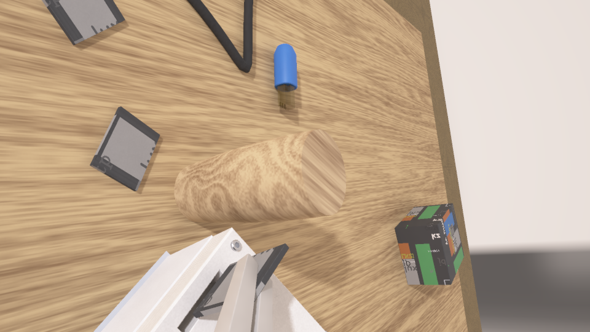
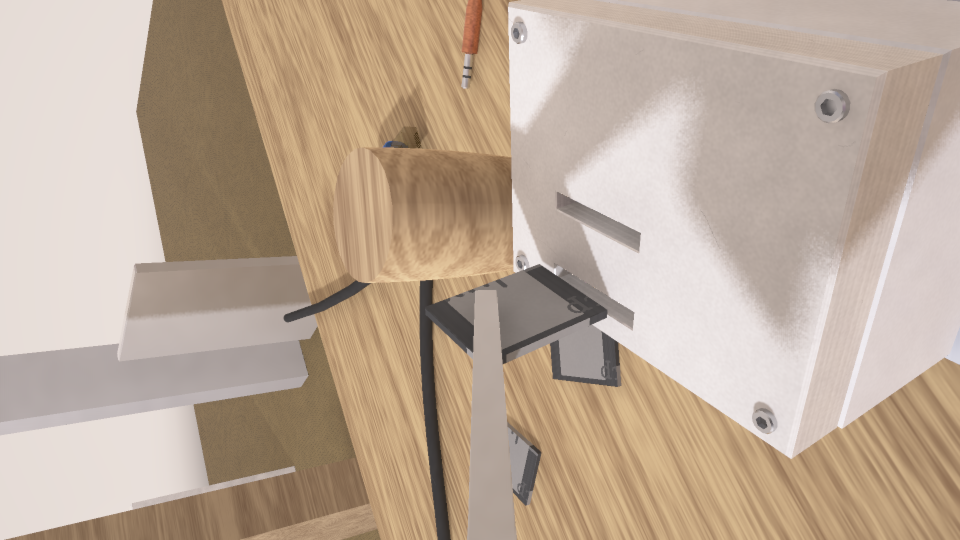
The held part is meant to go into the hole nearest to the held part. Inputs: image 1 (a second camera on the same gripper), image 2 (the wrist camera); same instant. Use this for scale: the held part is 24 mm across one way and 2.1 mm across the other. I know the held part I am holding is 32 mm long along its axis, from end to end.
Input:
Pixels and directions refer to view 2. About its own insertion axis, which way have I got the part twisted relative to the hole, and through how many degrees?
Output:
Clockwise, through 2 degrees.
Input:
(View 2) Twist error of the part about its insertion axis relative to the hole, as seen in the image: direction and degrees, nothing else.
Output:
clockwise 2°
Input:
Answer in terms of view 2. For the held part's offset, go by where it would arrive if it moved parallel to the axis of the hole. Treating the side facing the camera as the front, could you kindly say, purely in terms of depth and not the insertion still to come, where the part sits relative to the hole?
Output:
Behind it
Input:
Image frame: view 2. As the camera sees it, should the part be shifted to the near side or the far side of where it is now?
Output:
the near side
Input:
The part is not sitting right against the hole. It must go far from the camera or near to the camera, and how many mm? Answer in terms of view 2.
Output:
Near to the camera, by 3.8 mm.
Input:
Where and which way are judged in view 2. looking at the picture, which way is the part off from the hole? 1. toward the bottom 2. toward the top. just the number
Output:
2
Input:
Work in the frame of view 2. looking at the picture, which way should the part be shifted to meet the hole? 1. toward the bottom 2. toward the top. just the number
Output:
1
